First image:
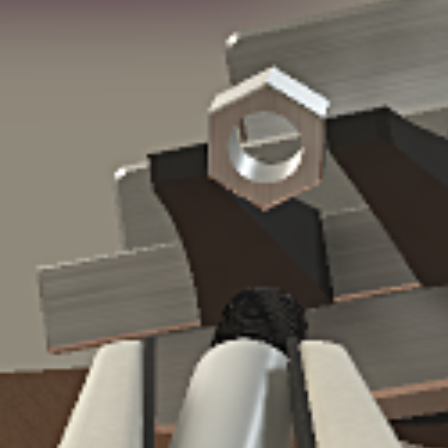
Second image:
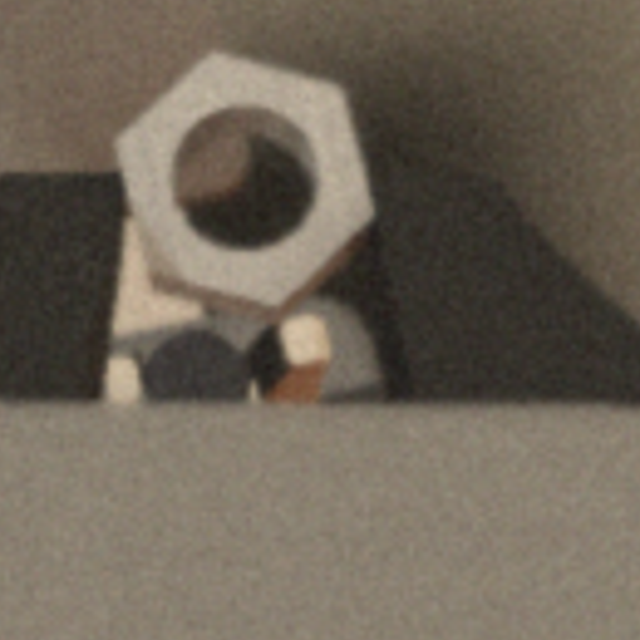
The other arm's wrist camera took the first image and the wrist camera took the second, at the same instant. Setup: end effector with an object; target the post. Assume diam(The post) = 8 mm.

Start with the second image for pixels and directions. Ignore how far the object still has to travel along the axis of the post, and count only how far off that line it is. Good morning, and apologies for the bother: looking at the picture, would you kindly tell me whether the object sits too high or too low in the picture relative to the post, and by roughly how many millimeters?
Too high, by 4.4 mm

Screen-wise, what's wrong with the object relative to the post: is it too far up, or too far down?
It's too far up on the screen.
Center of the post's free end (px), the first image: (263, 326)

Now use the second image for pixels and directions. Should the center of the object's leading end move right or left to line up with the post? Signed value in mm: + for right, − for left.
-3.5

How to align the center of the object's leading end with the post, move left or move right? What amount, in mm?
Left, 3.5 mm
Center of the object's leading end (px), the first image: (264, 147)
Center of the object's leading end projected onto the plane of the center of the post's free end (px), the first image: (214, 287)
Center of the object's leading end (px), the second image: (244, 203)
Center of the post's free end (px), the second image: (197, 381)
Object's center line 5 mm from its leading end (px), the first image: (269, 134)
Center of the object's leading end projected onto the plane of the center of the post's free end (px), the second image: (244, 322)
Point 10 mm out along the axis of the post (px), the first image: (275, 284)
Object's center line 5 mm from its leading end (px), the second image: (244, 184)

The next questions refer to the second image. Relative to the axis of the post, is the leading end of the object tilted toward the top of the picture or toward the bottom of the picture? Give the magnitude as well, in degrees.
0 deg

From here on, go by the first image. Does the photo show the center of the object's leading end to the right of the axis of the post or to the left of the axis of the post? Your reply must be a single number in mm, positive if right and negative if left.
-5.2

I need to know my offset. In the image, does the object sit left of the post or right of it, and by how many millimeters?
Left of it, 5.2 mm
